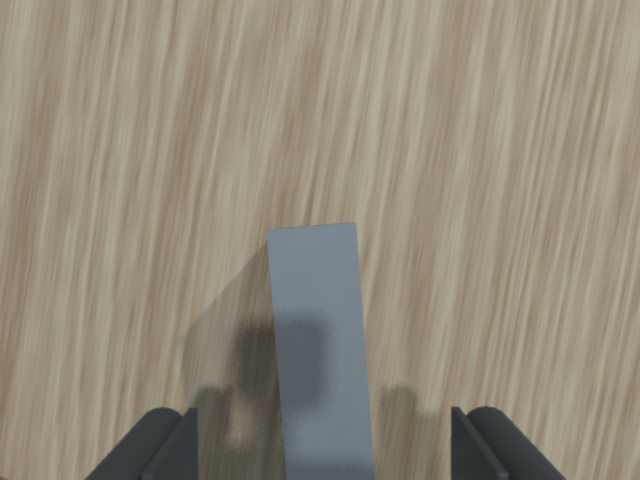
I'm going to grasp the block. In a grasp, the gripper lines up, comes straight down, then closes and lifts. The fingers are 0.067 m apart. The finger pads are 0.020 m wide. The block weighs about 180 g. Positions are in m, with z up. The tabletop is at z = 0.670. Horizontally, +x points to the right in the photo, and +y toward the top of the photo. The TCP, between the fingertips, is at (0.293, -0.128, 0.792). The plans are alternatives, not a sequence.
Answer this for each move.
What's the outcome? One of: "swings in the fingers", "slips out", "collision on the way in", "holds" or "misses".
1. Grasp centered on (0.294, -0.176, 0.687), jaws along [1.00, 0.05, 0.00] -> holds
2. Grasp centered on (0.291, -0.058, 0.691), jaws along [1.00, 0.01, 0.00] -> misses
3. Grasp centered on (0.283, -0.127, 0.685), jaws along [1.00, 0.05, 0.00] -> holds
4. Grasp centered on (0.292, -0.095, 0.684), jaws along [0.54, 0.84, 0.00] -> collision on the way in
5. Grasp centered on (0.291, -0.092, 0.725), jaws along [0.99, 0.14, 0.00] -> misses
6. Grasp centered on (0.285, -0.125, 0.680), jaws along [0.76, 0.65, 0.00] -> collision on the way in
